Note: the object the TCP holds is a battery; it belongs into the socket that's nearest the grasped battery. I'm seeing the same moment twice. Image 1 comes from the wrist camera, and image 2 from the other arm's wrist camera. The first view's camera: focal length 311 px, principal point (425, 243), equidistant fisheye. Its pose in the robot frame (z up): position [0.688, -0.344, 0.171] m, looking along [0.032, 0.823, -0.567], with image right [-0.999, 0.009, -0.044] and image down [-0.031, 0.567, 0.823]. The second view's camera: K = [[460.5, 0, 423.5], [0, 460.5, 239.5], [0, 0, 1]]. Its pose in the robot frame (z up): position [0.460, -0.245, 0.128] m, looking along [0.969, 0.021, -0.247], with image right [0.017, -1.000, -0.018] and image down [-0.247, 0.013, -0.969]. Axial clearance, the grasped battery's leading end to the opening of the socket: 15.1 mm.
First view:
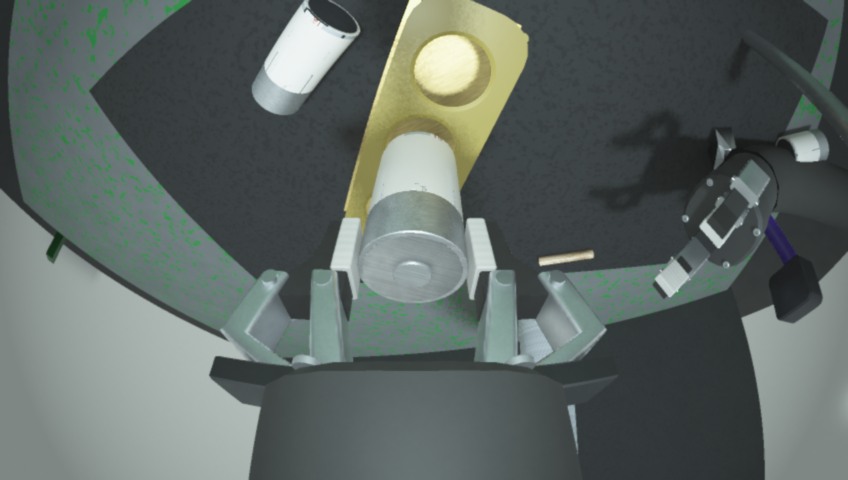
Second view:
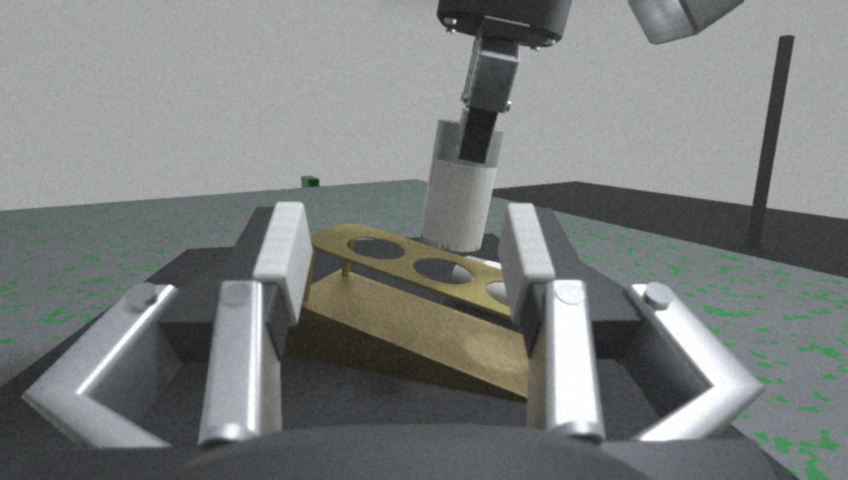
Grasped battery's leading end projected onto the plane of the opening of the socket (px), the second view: (443, 267)

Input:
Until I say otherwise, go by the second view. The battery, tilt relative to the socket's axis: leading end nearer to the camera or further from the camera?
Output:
Nearer

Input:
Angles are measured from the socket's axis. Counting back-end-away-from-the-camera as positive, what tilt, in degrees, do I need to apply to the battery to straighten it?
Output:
-2 degrees
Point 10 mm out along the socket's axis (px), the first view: (421, 159)
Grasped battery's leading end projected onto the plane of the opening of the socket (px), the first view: (417, 149)
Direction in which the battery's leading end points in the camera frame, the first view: [0.01, -0.71, 0.71]
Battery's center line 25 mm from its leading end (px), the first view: (416, 198)
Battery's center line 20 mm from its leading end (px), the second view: (456, 205)

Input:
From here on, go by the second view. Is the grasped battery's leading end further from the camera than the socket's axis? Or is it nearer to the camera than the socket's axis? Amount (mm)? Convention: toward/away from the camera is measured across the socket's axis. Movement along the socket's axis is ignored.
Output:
1.5 mm further

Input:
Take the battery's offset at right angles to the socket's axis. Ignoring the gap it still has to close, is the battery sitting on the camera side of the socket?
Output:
No
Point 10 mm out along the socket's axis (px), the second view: (447, 251)
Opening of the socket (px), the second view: (443, 268)
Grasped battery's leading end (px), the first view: (418, 164)

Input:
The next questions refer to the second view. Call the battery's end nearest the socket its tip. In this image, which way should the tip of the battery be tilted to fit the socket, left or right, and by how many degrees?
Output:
Left, 2 degrees
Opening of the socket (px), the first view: (420, 150)
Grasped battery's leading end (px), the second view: (449, 241)
